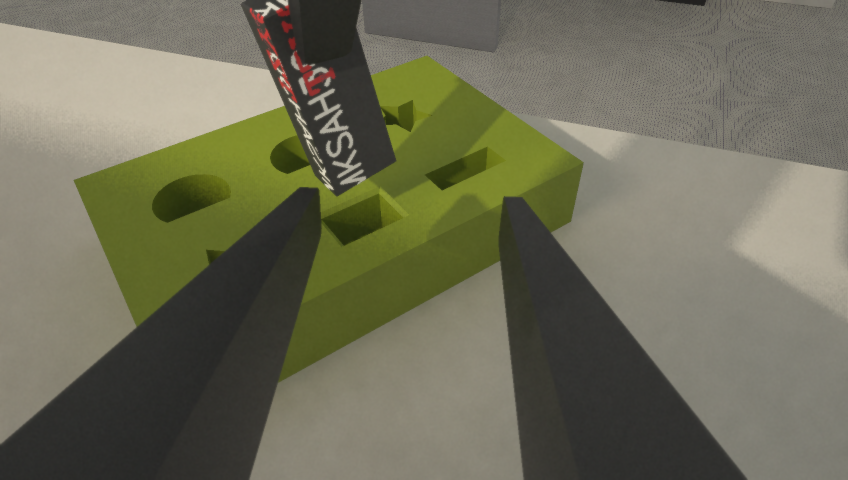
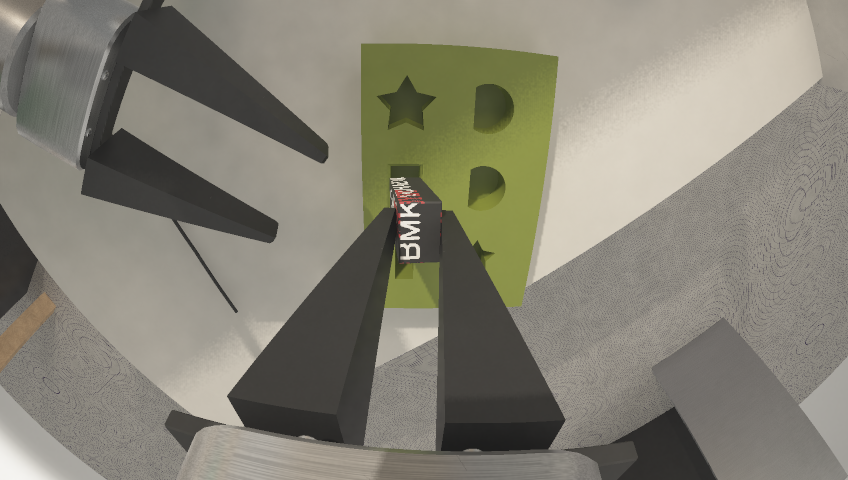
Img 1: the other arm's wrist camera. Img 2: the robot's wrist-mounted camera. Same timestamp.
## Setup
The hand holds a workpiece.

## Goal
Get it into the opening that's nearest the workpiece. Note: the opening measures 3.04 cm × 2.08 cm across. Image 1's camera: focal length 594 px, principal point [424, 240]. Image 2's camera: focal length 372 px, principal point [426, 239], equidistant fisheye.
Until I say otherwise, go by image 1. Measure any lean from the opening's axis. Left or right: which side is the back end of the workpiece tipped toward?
Left
